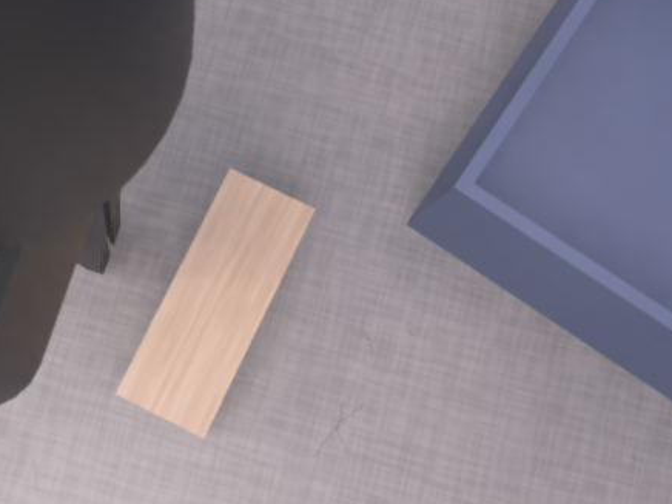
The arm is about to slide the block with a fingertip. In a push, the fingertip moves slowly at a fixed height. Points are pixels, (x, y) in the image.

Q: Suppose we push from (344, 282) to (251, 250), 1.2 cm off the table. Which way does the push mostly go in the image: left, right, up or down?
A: left

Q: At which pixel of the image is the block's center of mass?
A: (215, 305)

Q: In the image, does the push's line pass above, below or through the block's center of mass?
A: Above it

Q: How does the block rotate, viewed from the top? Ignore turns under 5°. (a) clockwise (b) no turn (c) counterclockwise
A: c
